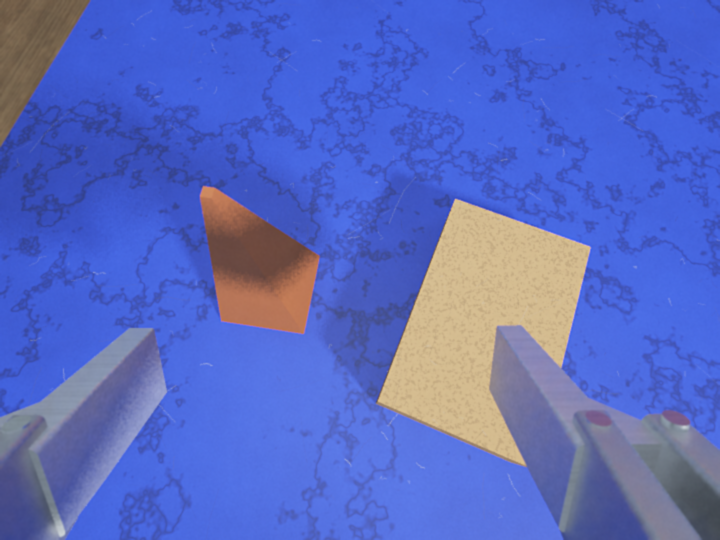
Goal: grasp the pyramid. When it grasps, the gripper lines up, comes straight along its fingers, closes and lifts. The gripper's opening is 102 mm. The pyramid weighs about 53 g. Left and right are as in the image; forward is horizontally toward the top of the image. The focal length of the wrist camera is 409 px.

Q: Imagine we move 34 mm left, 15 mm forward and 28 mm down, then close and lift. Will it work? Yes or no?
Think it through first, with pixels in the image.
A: Open fingertips: [110, 331] and [376, 329]
Their height above the table: 42 mm
Way in: clear.
Between the pads: nothing. They close 12 mm short of it.
Answer: No

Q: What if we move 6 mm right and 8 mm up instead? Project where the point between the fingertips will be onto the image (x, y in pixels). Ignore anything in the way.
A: [344, 356]

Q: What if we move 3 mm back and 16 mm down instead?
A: [330, 375]
